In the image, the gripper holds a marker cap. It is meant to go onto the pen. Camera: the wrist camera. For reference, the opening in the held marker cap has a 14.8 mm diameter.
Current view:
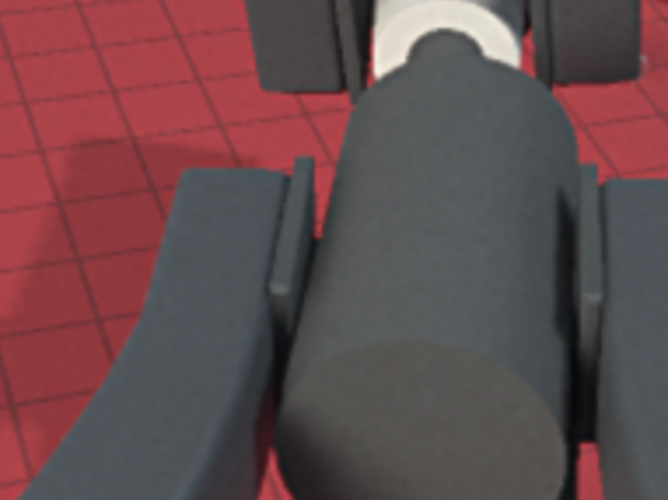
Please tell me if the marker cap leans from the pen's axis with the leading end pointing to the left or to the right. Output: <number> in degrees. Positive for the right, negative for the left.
+2.3
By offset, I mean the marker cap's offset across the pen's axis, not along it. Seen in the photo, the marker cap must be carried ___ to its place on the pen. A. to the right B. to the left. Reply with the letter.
B
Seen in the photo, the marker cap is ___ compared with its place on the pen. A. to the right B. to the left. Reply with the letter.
A
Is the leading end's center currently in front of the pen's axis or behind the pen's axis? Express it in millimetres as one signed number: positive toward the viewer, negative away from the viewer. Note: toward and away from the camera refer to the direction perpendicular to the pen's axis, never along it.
+2
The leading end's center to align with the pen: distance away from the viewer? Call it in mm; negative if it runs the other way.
+2
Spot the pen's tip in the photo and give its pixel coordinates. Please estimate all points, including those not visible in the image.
(441, 119)
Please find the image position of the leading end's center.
(460, 153)
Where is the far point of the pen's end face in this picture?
(440, 140)
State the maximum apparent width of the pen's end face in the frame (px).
51
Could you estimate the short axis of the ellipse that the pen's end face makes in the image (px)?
43
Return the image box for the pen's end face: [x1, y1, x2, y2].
[416, 97, 466, 140]
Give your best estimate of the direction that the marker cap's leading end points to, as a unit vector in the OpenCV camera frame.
[0.08, -0.52, 0.85]
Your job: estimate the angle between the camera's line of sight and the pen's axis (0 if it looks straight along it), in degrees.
32.0
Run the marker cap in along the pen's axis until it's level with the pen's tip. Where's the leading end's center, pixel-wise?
(464, 95)
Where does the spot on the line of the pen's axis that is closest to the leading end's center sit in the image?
(436, 178)
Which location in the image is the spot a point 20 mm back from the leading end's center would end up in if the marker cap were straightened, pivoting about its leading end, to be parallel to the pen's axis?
(450, 313)
